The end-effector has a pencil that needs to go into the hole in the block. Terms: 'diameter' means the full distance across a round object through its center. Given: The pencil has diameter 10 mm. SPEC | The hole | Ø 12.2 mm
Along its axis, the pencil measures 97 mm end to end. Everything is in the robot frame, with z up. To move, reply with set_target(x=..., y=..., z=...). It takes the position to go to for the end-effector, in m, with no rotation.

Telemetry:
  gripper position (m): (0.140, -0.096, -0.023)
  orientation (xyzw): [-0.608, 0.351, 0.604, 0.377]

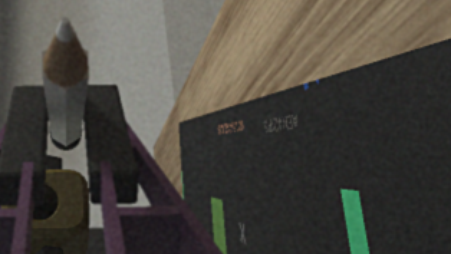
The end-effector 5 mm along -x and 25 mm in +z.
set_target(x=0.135, y=-0.096, z=0.002)
